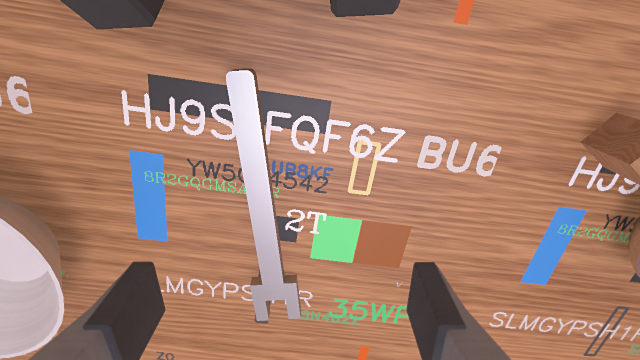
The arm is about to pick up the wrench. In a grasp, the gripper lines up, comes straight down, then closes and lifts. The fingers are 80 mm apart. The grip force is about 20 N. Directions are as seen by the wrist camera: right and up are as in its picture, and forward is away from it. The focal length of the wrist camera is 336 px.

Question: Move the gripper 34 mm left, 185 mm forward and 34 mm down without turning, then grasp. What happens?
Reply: It's held firmly, and lifts cleanly.

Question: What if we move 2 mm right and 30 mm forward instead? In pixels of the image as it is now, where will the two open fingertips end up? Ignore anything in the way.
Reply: (199, 263) and (394, 263)

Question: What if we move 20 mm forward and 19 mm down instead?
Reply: (185, 318) and (395, 318)

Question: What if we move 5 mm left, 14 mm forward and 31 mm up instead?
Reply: (164, 188) and (384, 189)

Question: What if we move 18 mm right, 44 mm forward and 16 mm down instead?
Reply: (247, 290) and (424, 290)

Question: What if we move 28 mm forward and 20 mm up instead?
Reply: (193, 214) and (391, 215)

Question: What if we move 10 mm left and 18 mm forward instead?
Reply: (156, 271) and (369, 271)

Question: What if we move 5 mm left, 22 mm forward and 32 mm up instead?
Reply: (173, 185) and (381, 186)
